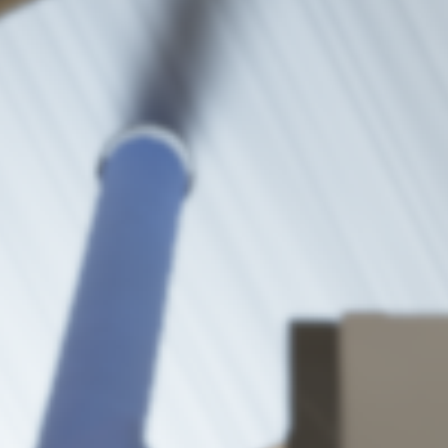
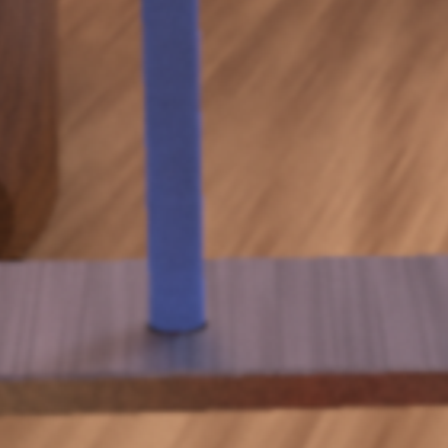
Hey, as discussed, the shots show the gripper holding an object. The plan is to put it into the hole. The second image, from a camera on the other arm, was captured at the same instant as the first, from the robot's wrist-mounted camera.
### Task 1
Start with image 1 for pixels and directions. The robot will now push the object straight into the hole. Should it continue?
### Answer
Yes. It's lined up and straight, so push it straight in.
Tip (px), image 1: (145, 175)
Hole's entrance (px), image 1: (145, 173)
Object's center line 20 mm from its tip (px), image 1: (117, 310)
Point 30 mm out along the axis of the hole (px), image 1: (104, 390)
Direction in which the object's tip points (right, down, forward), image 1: [0.05, -0.21, 0.98]
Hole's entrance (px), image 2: (176, 324)
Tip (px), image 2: (177, 321)
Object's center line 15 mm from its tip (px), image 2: (173, 152)
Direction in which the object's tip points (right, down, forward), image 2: [-0.04, 0.94, 0.35]
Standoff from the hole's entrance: 0 mm
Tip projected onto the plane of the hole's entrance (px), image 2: (177, 323)
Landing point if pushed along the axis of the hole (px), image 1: (145, 175)
